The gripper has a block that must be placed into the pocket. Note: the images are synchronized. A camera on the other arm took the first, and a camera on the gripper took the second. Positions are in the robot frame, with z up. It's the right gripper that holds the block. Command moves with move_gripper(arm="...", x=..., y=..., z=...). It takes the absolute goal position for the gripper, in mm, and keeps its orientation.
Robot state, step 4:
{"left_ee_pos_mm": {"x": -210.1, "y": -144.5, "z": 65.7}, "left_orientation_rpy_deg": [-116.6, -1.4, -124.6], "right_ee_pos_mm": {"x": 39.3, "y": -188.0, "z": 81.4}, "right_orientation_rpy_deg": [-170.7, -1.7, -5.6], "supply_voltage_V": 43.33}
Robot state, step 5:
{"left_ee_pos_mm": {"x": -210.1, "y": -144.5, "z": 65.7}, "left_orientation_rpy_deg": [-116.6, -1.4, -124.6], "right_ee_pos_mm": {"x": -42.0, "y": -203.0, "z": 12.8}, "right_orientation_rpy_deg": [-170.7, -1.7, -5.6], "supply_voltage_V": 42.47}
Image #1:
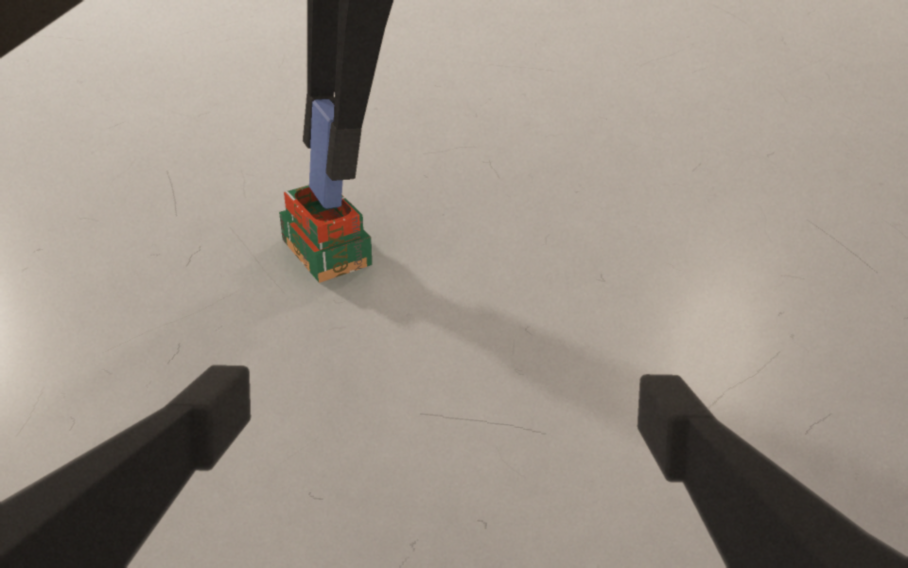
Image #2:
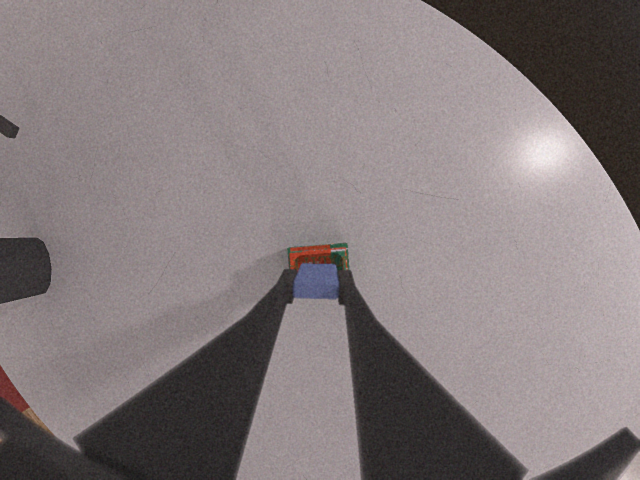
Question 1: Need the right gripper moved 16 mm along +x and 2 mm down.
move_gripper(arm="right", x=-26.0, y=-203.0, z=10.8)
